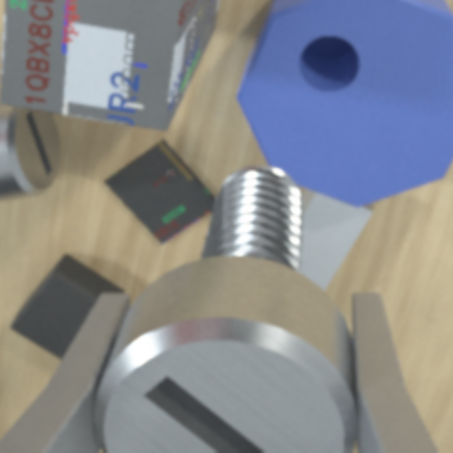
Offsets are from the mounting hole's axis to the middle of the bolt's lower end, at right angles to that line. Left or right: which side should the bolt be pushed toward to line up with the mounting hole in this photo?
right
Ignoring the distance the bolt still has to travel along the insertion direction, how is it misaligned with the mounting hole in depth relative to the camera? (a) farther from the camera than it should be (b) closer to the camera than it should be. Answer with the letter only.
a
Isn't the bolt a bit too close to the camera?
No
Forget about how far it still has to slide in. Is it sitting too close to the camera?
No
